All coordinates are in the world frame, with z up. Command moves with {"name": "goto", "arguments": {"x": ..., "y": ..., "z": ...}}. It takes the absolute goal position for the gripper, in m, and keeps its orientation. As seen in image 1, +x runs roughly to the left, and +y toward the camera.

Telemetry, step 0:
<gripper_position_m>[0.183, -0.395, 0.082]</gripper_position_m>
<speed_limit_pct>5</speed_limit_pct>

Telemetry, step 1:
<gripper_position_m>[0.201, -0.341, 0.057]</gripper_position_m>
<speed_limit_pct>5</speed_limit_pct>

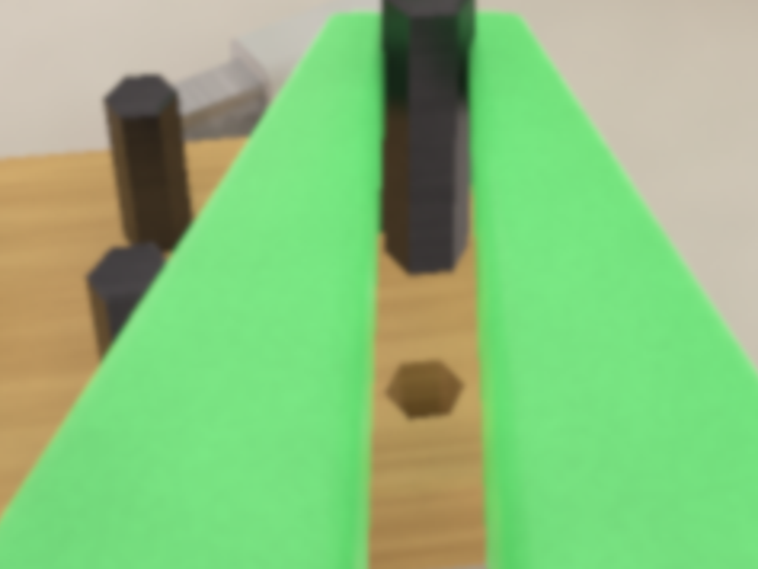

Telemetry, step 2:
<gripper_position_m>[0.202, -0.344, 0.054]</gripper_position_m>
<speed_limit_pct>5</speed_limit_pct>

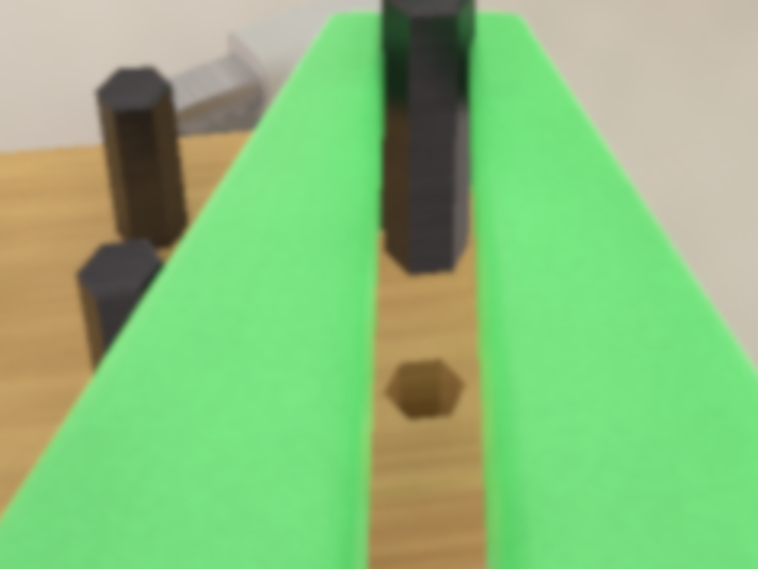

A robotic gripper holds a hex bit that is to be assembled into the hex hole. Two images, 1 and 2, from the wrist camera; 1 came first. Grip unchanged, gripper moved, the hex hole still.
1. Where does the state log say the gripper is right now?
[0.202, -0.344, 0.054]
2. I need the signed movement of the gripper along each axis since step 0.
[0.019, 0.051, -0.028]
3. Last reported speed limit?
5%
